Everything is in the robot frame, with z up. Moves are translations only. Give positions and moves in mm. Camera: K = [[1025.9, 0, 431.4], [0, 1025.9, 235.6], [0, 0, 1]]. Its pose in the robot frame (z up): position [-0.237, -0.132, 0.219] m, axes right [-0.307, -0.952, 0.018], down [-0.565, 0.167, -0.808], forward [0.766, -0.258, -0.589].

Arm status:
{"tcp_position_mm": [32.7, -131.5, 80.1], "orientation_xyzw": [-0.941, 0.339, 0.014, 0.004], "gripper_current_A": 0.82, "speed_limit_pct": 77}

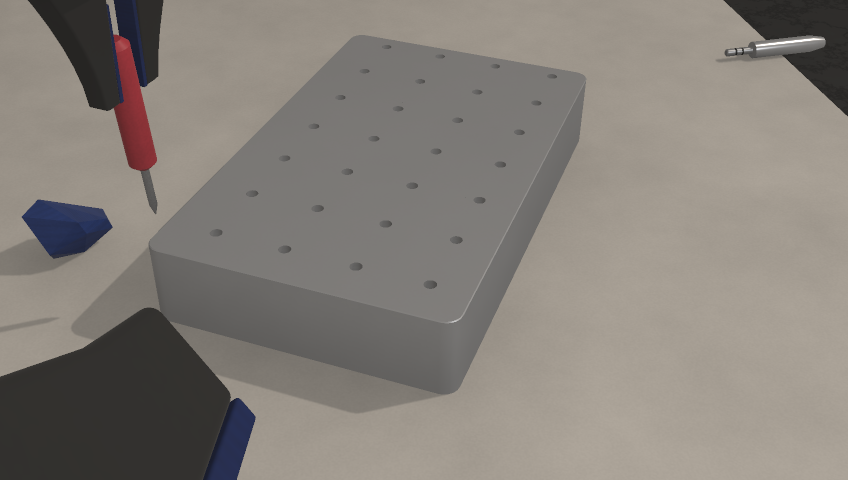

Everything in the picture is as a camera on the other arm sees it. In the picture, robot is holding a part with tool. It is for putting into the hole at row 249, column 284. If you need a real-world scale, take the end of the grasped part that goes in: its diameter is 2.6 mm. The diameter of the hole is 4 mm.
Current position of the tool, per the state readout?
[32.7, -131.5, 80.1]

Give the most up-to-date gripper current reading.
0.82 A

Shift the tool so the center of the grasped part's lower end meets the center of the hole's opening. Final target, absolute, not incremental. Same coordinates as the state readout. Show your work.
Now at [32.7, -131.5, 80.1]
Move by [-20.6, -36.0, -6.6]
x: 32.7 - 20.6 = 12.1
y: -131.5 - 36.0 = -167.5
z: 80.1 - 6.6 = 73.5
So: [12.1, -167.5, 73.5]
